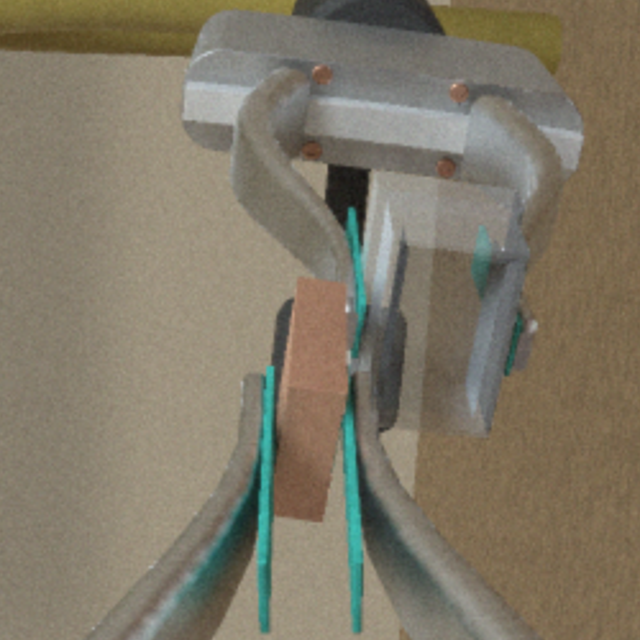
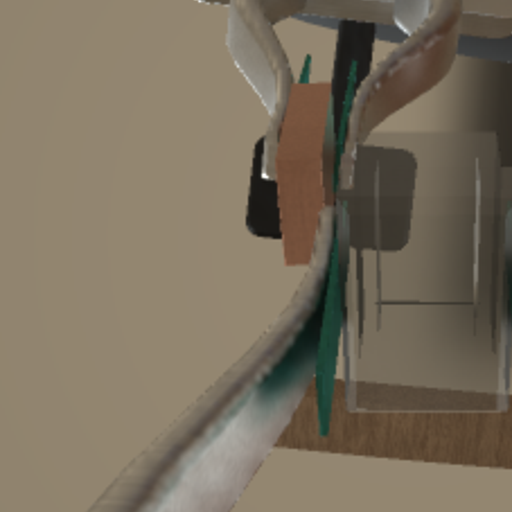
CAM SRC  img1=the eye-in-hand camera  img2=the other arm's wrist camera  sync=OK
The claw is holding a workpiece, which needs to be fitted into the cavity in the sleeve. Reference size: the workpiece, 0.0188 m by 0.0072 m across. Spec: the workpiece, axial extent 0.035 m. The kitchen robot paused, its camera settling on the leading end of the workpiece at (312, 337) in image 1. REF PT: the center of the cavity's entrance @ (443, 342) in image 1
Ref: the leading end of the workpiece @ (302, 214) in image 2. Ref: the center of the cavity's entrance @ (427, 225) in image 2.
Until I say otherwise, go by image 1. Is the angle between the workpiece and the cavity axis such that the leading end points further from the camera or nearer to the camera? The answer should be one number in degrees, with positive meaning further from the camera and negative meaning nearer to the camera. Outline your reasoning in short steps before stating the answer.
Leading end at (312, 337)
30 mm back along its center line: (306, 438)
If it were straight, that would be at (315, 442)
The difference has a component of 5.3 px nearer to the camera
At about 6.84 px/mm, that's 5.3 / 6.84 = 0.8 mm
Its rear end leans asin(0.8 / 30) = 2° that way, so its leading end points further from the camera
Answer: 2
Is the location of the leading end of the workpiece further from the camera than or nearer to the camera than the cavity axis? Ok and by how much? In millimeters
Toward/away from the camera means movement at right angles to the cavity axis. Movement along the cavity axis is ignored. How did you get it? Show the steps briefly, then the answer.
Leading end at (312, 337), cavity at (443, 342)
Gap along the axis ≈ 2.2 mm
Pushed straight in, it lands at (312, 331)
Its miss has a component of 27.7 px nearer to the camera
Scale that way ≈ 5.99 px/mm
Offset = 27.7 / 5.99 = 4.6 mm
Answer: Nearer, 4.6 mm
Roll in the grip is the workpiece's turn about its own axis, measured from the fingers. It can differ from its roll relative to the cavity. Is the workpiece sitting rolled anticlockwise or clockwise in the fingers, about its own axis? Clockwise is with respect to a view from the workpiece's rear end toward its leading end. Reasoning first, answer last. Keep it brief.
Across its leading end, its midline runs from (288, 334) to (336, 341)
Square in the fingers, that would run from (288, 337) to (337, 337)
So it's rolled about 9° clockwise
Answer: Clockwise
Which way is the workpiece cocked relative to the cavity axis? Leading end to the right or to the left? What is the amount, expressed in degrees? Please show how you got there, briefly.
Leading end at (312, 337)
30 mm back along its center line: (306, 438)
If it were straight, that would be at (315, 442)
The difference has a component of 7.4 px to the left
At about 7.93 px/mm, that's 7.4 / 7.93 = 0.9 mm
Its rear end leans asin(0.9 / 30) = 2° that way, so its leading end points to the right
Answer: Right, 2°
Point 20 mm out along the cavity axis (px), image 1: (458, 407)
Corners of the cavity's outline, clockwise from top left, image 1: (409, 255), (508, 268), (474, 422), (381, 412)
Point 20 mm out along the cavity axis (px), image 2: (427, 169)
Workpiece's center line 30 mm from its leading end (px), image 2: (313, 139)
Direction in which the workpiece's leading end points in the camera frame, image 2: [0.04, 0.47, -0.88]
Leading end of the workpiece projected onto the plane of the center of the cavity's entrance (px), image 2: (300, 220)
